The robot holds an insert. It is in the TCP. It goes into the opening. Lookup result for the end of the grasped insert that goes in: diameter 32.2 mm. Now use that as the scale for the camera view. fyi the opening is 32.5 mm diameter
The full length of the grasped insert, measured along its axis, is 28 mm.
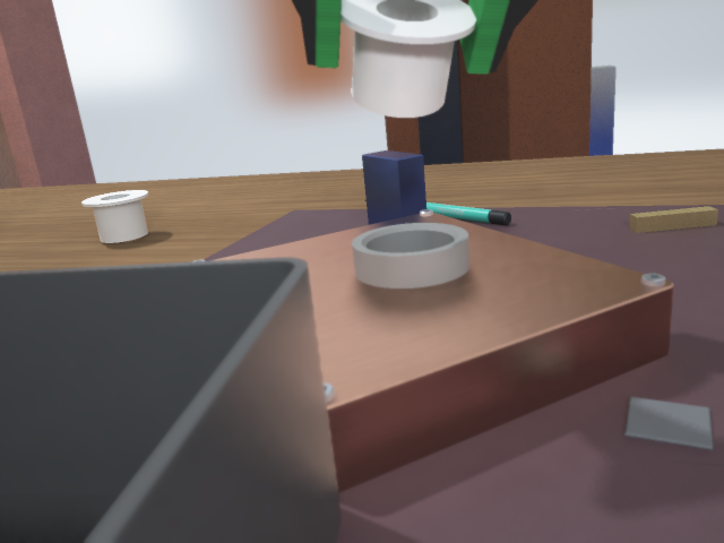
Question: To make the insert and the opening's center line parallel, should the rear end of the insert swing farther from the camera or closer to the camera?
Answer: Farther
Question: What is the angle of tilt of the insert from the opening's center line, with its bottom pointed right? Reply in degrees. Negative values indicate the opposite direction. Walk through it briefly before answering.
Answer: Bottom at (397, 94)
20 mm back along its center line: (404, 36)
If it were straight, that would be at (393, 32)
The difference has a component of 10.6 px right
At about 3.06 px/mm, that's 10.6 / 3.06 = 3.5 mm
Its rear end leans asin(3.5 / 20) = 10° that way, so its bottom points left
Final answer: -10
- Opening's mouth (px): (409, 237)
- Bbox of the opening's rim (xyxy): [366, 226, 454, 251]
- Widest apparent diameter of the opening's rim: 88 px
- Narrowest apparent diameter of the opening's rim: 24 px
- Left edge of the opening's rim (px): (365, 241)
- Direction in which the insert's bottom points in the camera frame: [-0.06, 0.74, 0.67]
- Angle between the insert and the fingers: 12°
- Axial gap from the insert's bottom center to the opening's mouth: 50.9 mm
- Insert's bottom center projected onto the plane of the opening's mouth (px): (408, 236)
